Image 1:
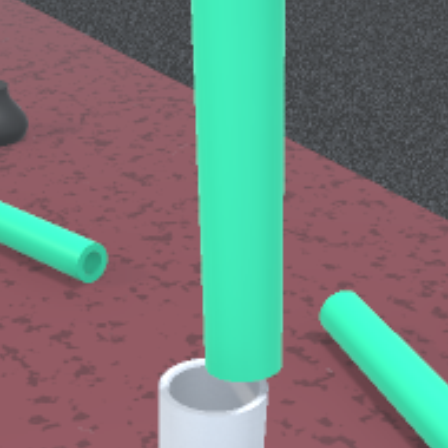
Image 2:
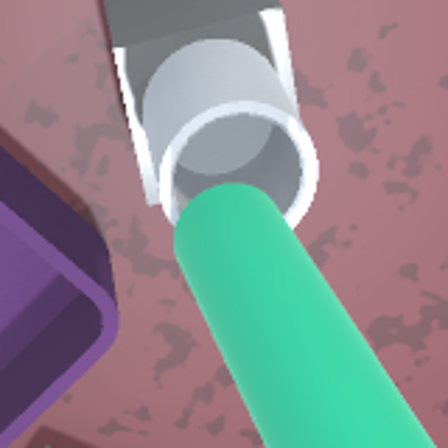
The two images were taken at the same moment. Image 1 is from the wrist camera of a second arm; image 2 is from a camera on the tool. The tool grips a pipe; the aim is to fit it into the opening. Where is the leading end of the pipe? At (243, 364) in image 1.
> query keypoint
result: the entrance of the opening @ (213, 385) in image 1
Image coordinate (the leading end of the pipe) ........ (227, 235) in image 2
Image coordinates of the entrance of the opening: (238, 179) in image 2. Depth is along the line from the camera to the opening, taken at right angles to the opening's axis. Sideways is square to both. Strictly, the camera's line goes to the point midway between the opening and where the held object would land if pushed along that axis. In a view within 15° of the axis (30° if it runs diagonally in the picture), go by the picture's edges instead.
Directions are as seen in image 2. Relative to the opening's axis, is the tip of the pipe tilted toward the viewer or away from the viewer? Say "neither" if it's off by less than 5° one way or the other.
neither
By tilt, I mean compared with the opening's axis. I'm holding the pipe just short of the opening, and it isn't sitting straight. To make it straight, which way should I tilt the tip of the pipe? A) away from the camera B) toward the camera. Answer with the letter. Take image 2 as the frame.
A
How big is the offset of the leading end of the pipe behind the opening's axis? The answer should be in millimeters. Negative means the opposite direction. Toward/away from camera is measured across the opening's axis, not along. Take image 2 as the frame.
5.6
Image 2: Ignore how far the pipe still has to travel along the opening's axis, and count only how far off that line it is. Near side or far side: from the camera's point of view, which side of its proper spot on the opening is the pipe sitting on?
Far side
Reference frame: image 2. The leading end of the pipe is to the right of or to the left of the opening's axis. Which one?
Left
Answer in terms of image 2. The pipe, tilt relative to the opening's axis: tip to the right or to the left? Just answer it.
Left
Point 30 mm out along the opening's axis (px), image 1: (219, 229)
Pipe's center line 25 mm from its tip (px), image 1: (241, 232)
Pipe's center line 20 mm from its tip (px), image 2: (265, 303)
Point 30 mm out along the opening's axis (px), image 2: (274, 277)
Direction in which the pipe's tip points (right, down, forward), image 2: [-0.10, -0.55, 0.83]
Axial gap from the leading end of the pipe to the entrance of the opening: 2.3 mm
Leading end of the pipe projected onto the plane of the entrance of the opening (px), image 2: (225, 228)
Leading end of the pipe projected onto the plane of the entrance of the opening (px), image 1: (242, 375)
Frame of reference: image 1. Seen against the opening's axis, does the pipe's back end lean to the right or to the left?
Left
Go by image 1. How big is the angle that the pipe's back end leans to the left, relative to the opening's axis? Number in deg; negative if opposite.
4
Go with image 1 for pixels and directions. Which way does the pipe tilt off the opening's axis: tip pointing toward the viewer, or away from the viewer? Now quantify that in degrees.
Toward, 4°
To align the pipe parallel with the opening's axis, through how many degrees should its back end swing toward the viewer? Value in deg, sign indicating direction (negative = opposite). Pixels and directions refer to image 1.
4
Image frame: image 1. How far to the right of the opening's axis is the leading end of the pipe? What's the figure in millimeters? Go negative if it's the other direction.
5.3
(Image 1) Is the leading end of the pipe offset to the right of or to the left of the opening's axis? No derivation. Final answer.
Right
